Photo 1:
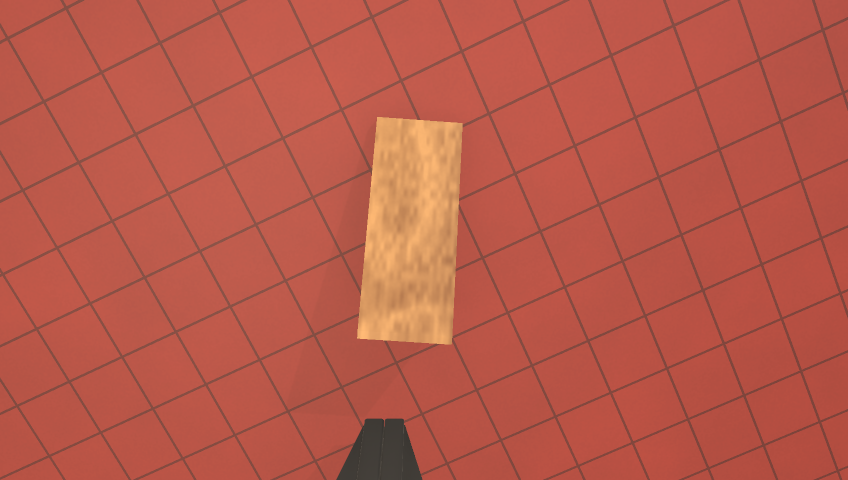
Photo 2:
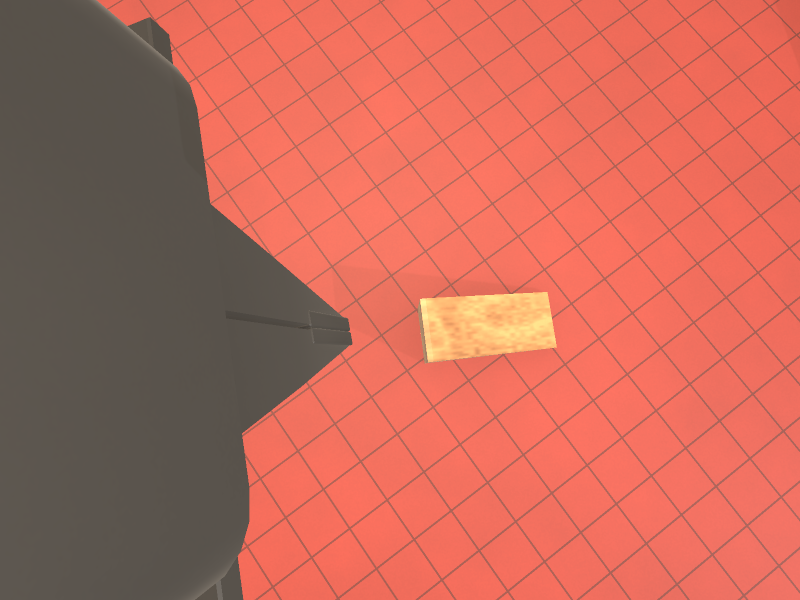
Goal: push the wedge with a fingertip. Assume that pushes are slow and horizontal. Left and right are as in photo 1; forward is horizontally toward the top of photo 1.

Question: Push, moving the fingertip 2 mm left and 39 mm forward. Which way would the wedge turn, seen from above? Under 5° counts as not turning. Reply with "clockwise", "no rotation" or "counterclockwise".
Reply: clockwise

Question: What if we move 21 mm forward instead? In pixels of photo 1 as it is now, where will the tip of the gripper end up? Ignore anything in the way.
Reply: (383, 359)

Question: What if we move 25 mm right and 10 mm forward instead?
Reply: (476, 394)
